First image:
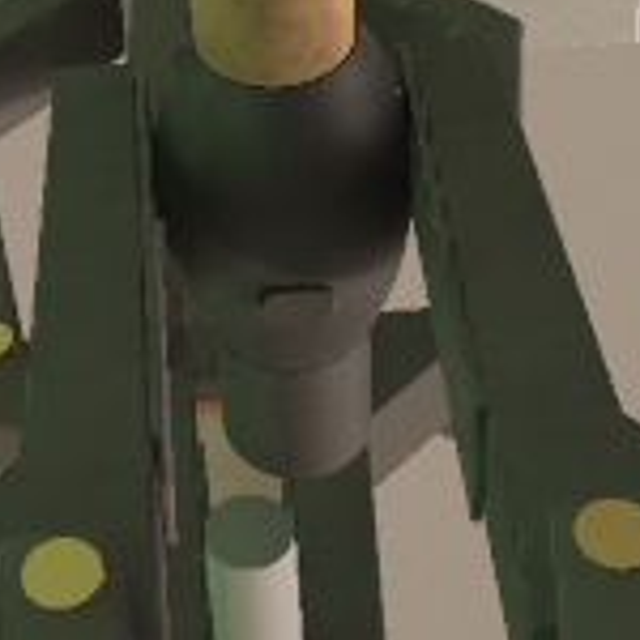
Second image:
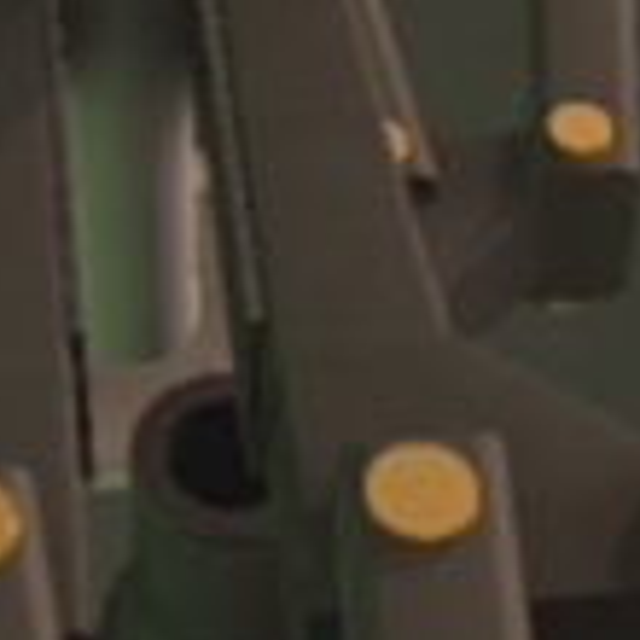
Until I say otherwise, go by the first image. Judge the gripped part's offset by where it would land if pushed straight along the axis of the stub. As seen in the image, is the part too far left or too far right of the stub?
Too far right
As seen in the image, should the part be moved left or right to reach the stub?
Left
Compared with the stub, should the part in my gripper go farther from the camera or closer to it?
It should go closer to the camera.
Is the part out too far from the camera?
Yes
